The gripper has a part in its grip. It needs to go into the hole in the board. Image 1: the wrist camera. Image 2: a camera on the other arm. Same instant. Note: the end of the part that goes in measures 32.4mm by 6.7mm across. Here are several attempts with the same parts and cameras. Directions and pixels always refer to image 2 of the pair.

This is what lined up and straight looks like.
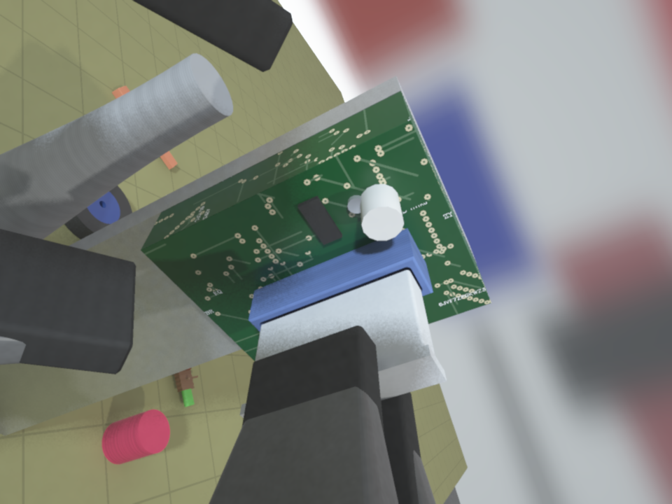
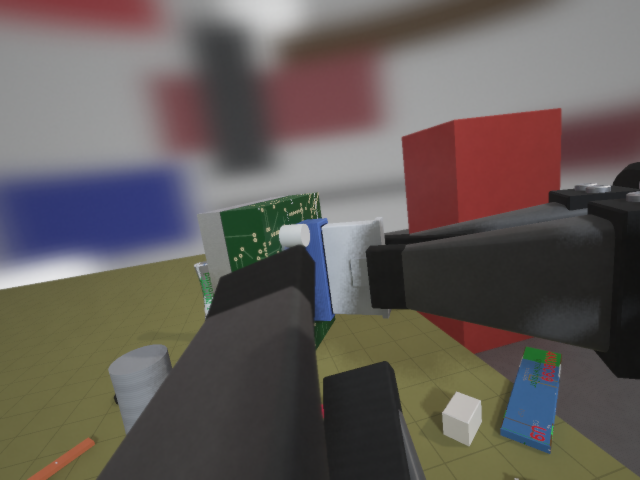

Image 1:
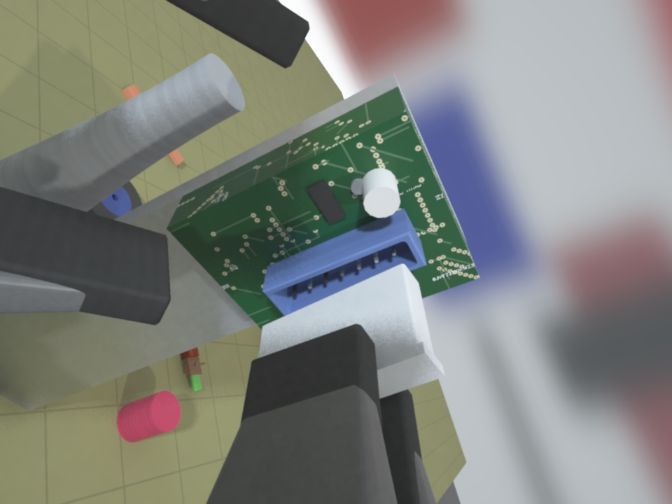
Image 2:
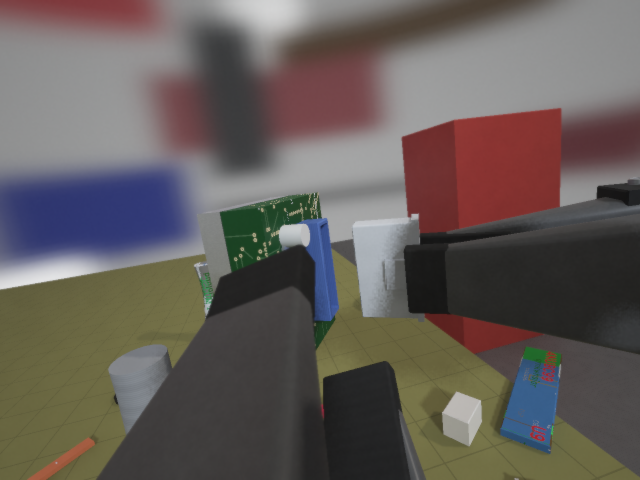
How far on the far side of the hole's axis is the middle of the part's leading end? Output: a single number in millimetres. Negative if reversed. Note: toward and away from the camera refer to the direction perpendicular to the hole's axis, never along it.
-4.1
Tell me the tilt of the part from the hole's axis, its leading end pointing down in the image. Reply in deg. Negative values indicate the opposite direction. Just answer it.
0.2
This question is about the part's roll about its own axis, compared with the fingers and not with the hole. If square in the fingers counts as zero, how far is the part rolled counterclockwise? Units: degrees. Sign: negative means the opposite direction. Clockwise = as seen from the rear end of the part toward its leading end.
4.7
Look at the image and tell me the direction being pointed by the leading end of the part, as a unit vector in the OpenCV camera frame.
[-0.95, 0.05, 0.32]

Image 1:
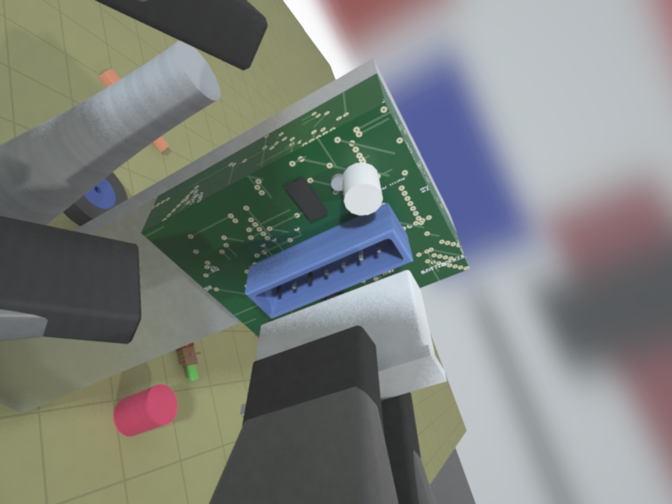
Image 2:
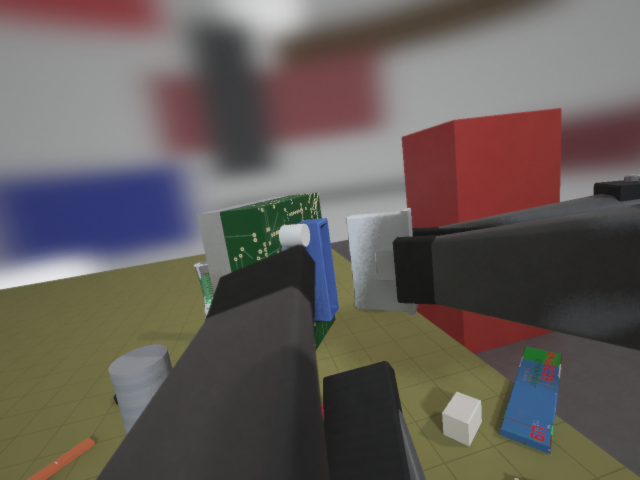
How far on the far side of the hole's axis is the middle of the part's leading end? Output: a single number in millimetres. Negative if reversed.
-0.6
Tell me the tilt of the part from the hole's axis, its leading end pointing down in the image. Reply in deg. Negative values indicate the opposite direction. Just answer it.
-1.1
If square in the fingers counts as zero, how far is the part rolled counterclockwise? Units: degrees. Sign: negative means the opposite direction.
0.0
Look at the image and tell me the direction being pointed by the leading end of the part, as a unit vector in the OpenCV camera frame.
[-0.91, 0.04, 0.42]

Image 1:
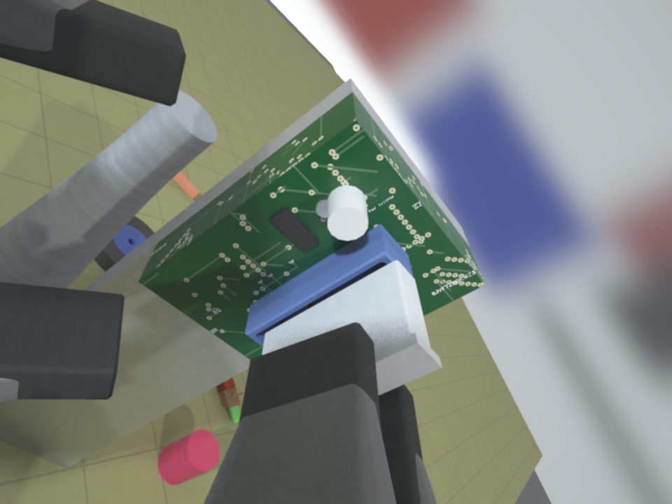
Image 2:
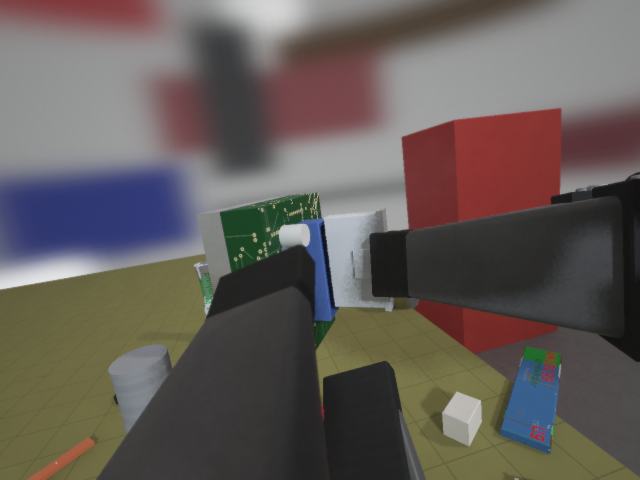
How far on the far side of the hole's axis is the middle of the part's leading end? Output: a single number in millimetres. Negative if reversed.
-1.4
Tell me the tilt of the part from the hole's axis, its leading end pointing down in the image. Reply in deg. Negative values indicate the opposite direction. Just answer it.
0.0
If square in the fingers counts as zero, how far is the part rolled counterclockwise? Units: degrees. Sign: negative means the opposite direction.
9.3
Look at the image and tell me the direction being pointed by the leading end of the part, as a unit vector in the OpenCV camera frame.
[-0.93, 0.05, 0.36]

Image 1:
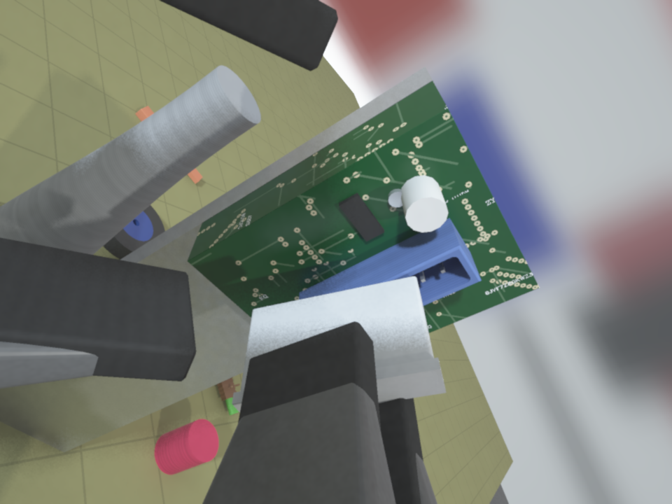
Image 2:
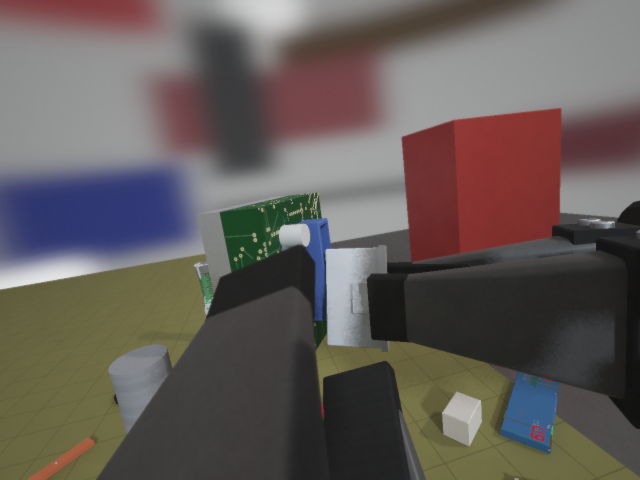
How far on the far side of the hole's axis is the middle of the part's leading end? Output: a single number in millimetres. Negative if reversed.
-2.9
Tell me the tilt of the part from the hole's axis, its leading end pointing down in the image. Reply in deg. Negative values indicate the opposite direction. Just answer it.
-0.5
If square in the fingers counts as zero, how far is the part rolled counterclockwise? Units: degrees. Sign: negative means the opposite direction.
-11.8
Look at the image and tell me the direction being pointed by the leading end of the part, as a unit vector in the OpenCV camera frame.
[-0.96, 0.04, 0.29]
